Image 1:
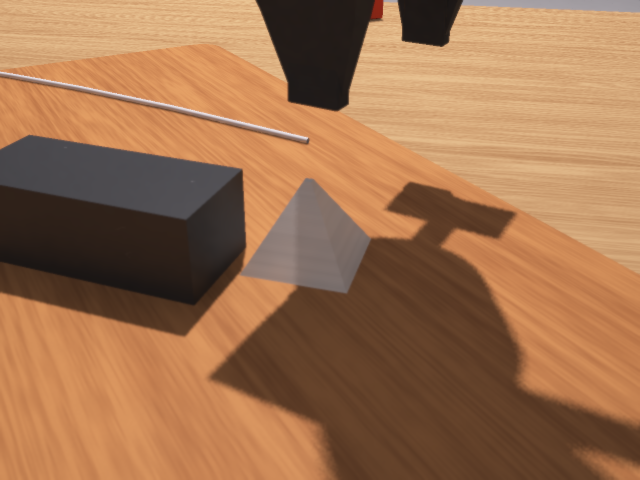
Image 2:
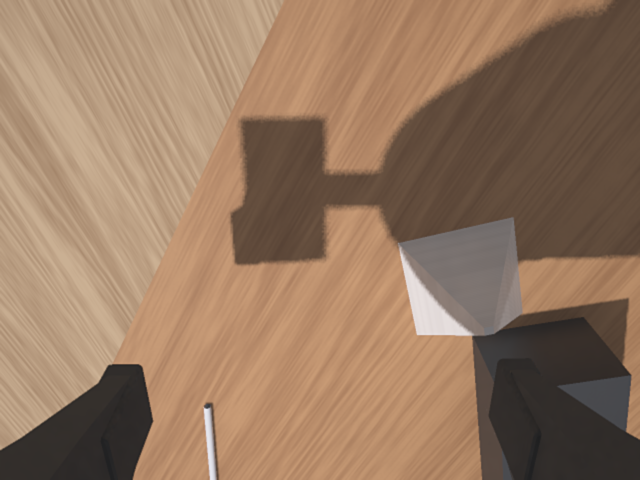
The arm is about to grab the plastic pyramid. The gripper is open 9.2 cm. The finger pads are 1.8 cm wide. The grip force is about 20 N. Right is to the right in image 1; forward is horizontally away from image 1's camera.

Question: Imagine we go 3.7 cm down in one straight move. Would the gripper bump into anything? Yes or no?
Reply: Yes
